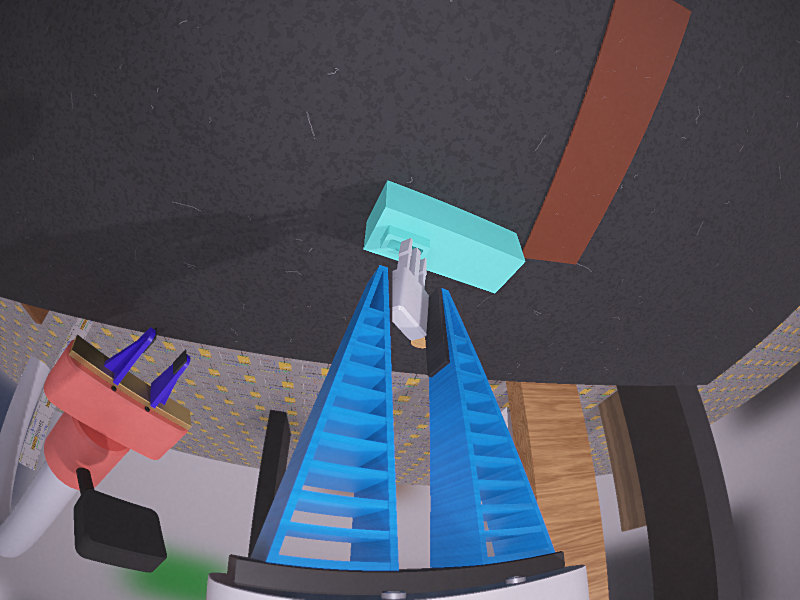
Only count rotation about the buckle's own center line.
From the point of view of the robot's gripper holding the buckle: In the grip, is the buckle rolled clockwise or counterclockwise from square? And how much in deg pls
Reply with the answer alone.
Clockwise, 31 deg

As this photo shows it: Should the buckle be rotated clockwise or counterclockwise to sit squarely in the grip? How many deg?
Counterclockwise, 31 deg

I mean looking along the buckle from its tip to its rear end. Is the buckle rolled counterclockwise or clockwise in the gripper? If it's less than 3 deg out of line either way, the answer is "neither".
Counterclockwise
